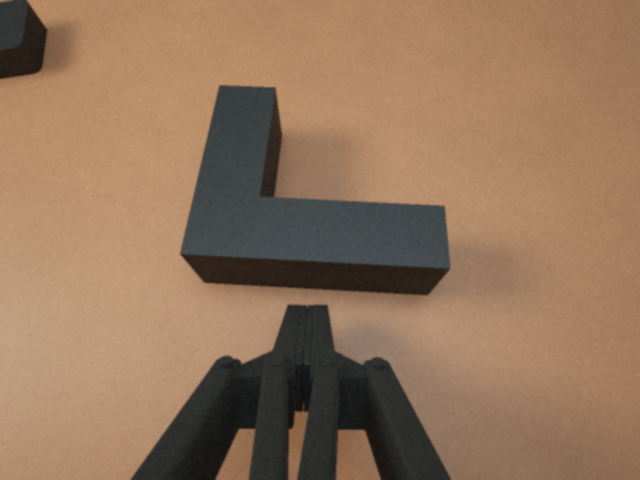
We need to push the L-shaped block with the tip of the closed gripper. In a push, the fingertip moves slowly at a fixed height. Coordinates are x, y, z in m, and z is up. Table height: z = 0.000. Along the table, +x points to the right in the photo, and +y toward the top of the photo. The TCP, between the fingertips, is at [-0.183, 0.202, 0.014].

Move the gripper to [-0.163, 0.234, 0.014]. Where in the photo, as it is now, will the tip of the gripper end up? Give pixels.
[353, 252]

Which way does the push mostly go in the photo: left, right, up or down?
up

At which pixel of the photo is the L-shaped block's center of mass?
[287, 212]

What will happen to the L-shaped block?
It slides, and turns counterclockwise by about 15° (seen from above).

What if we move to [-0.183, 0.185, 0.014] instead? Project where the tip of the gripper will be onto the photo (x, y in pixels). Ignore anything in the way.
[307, 369]

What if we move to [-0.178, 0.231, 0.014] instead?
[320, 260]
